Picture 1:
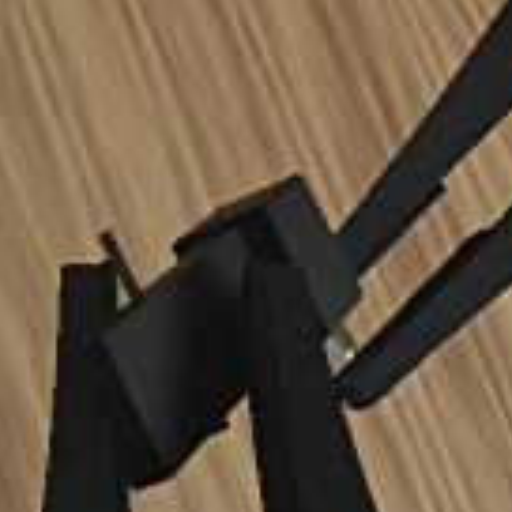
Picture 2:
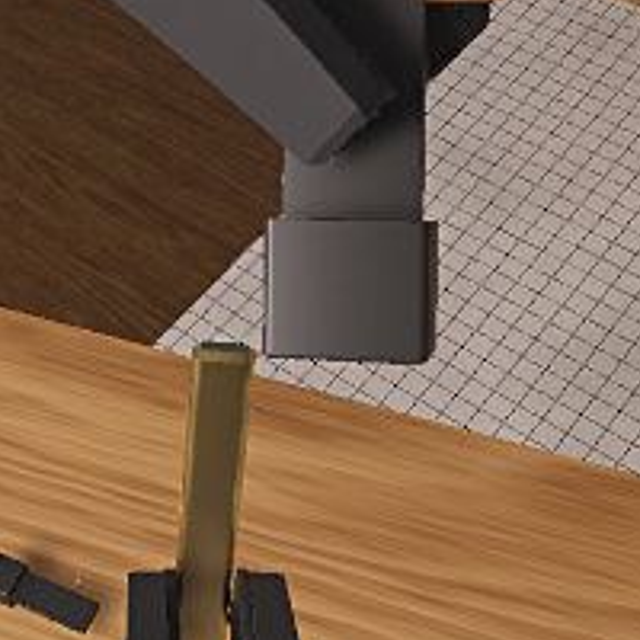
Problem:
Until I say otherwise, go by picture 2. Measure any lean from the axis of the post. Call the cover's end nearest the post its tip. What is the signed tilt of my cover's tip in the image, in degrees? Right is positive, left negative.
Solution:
5.7°

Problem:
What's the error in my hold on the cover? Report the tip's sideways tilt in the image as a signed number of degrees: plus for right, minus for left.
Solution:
5.7°

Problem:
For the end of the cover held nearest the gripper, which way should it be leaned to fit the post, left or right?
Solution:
right

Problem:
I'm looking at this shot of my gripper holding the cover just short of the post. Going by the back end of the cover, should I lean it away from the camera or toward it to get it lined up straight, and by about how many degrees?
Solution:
Toward the camera, 24.5°

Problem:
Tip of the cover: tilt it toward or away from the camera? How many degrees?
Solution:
Away, 24.5°

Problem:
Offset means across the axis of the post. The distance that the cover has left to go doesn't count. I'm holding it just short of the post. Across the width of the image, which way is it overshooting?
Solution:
To the right.

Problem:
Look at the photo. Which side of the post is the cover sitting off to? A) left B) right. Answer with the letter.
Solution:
B

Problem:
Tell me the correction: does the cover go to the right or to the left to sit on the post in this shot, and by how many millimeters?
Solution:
To the left, 9.8 millimeters

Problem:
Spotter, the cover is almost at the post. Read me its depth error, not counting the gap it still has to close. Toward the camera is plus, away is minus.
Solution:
+6.1 mm

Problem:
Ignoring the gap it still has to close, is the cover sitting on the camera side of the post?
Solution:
Yes

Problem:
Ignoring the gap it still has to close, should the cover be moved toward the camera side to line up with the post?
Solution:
No
